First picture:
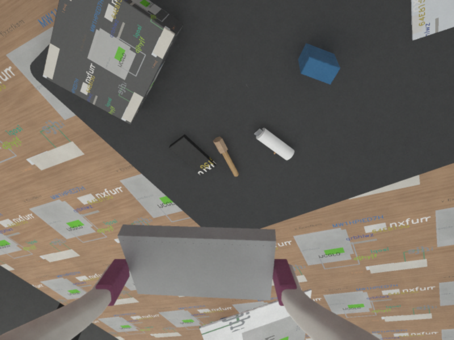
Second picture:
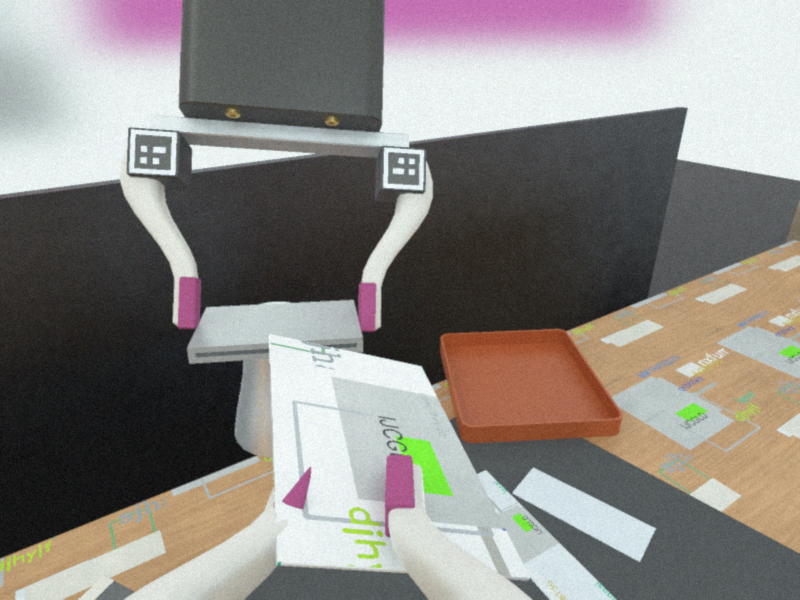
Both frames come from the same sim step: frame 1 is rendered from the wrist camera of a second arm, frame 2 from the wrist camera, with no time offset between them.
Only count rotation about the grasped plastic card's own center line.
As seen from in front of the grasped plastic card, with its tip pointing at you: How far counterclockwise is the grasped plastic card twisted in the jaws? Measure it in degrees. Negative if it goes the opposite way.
+21
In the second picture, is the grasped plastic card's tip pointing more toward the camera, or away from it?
away
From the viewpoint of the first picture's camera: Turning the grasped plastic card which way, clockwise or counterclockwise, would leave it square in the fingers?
clockwise
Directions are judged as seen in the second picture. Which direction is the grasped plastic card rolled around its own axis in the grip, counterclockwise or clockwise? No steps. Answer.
clockwise
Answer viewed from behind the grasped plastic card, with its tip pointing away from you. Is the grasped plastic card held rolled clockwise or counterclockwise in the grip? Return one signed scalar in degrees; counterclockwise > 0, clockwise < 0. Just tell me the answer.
-21
